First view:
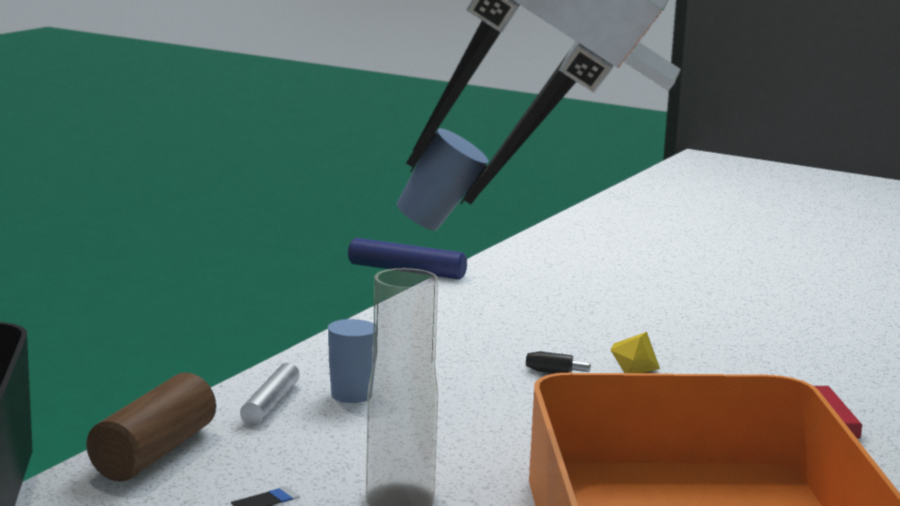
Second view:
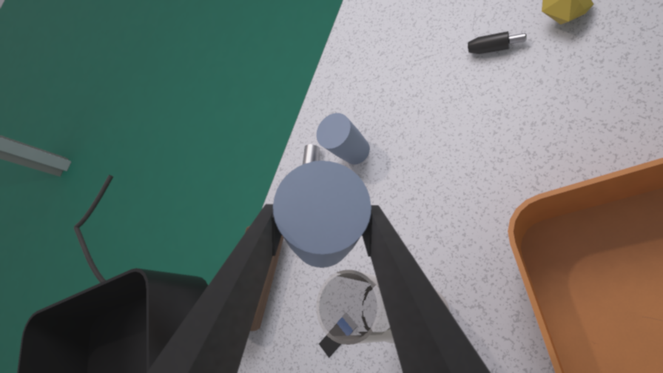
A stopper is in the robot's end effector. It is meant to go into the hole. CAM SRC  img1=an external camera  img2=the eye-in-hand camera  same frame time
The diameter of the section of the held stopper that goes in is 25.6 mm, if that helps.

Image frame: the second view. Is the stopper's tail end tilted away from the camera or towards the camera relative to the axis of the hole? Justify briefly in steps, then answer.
Tip at (321, 237)
30 mm back along its center line: (322, 214)
If it were straight, that would be at (273, 219)
The difference has a component of 38.6 px towards the camera
At about 2.68 px/mm, that's 38.6 / 2.68 = 14.4 mm
Its tail end leans asin(14.4 / 30) = 29° that way, so its tip points away from the camera
Answer: Towards
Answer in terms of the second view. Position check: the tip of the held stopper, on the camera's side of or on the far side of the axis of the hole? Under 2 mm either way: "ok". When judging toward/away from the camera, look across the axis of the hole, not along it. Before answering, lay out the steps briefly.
The second view: tip at (321, 237), hole at (347, 306)
The first view: tip at (417, 216), hole at (406, 277)
Let g be the gap along the axis, d the offset away from the second view's camera, and s the offset downward in the second view
s ≈ -23.1 mm
In the second view it looks 11.1 mm out along the axis: 0.45 g + 0.88 d + 0.14 s = 11.1
In the first view it looks 28.6 mm out along the axis: 0.95 g + 0.11 d - 0.28 s = 28.6
Solving: g = 22.8 mm, d = 4.7 mm
Answer: Far side
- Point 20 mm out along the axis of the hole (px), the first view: (407, 235)
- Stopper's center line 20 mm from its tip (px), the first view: (440, 180)
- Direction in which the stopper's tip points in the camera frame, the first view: [-0.53, 0.80, 0.28]
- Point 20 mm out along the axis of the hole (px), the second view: (322, 303)
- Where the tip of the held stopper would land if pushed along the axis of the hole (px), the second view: (348, 247)
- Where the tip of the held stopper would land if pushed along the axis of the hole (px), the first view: (415, 262)
